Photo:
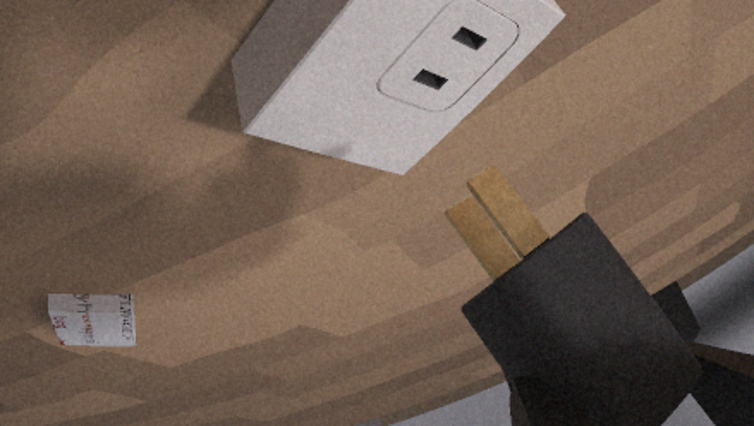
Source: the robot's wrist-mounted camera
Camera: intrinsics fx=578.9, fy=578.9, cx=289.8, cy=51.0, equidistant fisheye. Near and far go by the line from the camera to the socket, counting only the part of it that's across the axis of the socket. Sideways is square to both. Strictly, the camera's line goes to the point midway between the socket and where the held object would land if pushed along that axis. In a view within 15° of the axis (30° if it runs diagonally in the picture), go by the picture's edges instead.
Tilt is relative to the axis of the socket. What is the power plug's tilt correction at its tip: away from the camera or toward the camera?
The tip needs 19° away from the camera.
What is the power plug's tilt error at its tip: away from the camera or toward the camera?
The tip is off by 19° toward the camera.
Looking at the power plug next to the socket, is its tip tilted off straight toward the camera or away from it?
Its tip is tilted off toward the camera.
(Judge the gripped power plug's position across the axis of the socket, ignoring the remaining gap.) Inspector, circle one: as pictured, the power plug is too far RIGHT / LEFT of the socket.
Left
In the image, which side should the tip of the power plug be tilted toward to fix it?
Right
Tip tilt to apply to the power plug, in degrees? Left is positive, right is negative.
-12°
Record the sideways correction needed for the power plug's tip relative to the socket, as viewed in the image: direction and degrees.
Right, 12°
